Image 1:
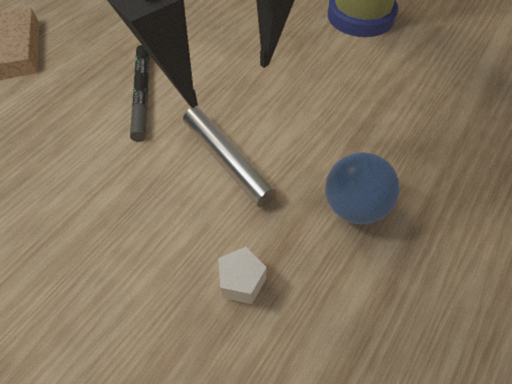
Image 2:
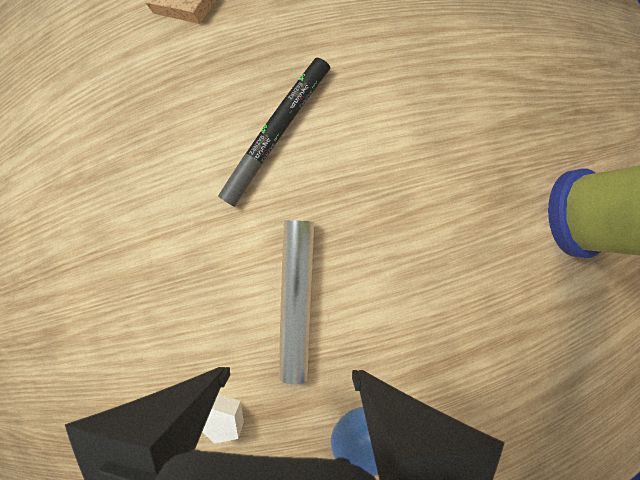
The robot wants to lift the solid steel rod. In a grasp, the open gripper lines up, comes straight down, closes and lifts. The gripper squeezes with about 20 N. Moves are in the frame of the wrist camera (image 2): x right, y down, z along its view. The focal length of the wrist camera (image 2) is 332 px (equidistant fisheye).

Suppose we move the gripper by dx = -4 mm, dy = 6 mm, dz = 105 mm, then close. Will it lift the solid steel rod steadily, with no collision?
Yes.

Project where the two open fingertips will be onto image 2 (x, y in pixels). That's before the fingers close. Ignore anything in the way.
(258, 328) and (334, 330)

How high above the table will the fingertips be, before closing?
4 mm
